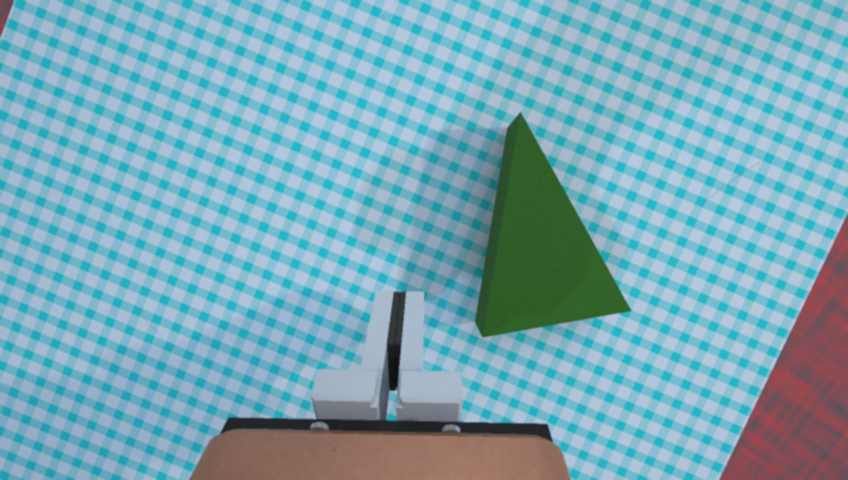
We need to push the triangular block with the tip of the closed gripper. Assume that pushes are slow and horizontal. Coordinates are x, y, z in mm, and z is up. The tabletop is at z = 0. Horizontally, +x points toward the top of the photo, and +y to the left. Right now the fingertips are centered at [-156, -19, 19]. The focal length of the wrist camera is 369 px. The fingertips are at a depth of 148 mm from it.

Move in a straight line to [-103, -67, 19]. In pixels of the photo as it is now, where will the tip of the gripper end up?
[520, 181]

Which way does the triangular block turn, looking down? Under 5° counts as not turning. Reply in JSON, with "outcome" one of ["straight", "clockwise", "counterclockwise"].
{"outcome": "clockwise"}

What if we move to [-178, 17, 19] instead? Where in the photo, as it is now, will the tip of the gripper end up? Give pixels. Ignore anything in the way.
[310, 367]

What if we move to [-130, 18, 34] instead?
[292, 252]
